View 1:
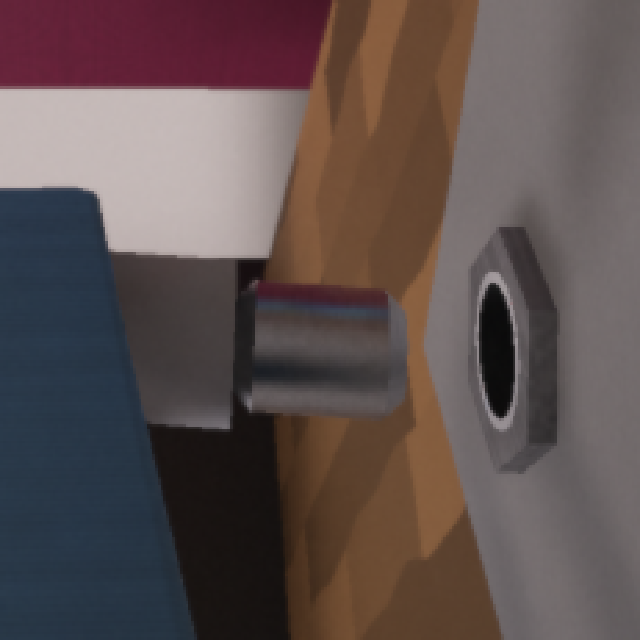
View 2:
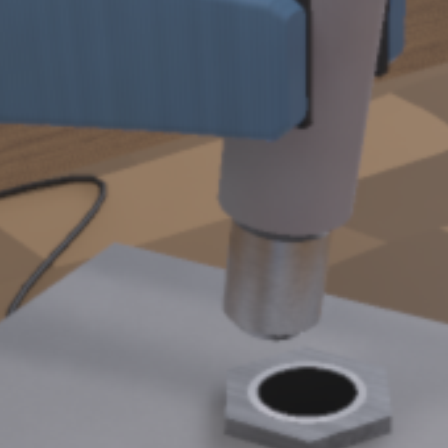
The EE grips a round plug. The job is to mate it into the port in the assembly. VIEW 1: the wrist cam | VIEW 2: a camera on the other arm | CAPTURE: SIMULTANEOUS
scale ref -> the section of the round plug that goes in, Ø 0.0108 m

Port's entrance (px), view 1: [496, 350]
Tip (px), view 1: [402, 356]
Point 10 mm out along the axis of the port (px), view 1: [380, 349]
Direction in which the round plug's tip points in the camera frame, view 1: [0.99, 0.05, -0.12]
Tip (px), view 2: [270, 322]
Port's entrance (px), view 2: [307, 391]
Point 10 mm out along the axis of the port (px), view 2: [309, 311]
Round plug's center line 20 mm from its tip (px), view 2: [292, 147]
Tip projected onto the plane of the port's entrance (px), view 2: [269, 394]
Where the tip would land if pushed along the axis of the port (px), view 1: [510, 356]
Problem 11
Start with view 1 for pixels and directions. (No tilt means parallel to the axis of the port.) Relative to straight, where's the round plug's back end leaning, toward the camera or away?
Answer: It's leaning away from the camera.
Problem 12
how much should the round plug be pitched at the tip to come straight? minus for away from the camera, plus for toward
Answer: -5°
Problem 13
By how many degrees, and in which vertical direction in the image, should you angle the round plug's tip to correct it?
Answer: 4° up
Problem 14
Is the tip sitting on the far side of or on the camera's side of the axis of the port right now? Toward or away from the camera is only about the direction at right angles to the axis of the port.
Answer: Camera's side
